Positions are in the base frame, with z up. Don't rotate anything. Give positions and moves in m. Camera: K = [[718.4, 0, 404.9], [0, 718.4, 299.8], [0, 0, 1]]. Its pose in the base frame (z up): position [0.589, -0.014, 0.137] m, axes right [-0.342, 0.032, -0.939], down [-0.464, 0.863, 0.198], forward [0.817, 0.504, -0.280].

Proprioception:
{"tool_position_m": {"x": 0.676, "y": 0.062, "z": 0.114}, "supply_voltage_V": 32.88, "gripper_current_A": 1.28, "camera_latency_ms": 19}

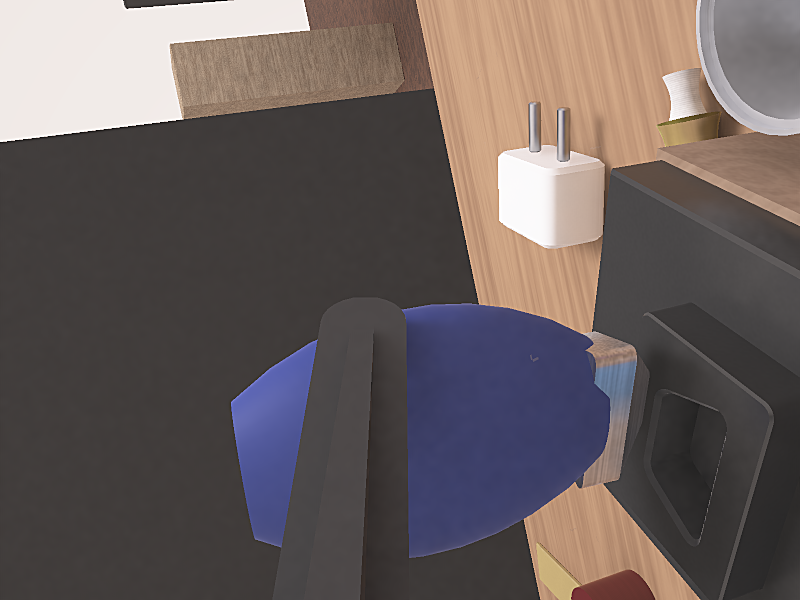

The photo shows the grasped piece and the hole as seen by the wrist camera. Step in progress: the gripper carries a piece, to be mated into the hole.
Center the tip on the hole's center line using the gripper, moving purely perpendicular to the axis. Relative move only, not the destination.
{"x": -0.008, "y": 0.010, "z": 0.000}
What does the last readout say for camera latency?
19 ms
